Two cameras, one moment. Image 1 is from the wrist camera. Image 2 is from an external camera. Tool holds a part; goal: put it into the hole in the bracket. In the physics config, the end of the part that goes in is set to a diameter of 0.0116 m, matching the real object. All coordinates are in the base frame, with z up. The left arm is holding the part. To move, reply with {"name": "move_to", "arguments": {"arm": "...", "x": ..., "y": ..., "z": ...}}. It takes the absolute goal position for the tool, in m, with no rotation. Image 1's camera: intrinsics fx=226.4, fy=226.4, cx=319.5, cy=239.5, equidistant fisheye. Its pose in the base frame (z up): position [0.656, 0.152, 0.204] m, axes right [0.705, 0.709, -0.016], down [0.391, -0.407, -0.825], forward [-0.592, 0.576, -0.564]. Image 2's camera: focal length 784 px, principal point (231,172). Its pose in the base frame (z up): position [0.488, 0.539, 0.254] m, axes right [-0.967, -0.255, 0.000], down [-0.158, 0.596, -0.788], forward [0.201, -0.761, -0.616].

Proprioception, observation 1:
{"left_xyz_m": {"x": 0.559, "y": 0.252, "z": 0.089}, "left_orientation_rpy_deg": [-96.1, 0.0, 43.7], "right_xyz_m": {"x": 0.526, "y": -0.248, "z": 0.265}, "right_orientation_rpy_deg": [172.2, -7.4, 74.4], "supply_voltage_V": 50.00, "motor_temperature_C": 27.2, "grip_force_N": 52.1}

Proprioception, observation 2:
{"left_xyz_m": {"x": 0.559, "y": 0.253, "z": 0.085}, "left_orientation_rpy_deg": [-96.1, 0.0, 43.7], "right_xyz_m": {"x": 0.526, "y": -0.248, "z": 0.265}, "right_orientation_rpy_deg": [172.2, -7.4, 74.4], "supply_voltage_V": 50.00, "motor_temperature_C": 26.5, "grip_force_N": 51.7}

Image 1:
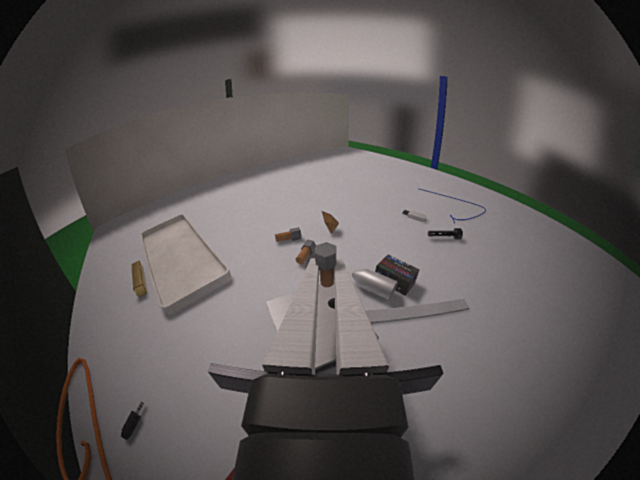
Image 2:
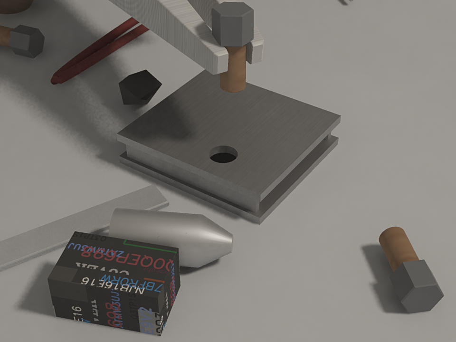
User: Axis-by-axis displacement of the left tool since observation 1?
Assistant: {"x": 0.000, "y": 0.001, "z": -0.004}

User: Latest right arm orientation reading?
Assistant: [172.2, -7.4, 74.4]

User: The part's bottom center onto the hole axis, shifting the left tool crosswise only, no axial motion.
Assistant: {"name": "move_to", "arguments": {"arm": "left", "x": 0.562, "y": 0.261, "z": 0.085}}

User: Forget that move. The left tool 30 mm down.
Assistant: {"name": "move_to", "arguments": {"arm": "left", "x": 0.559, "y": 0.253, "z": 0.055}}
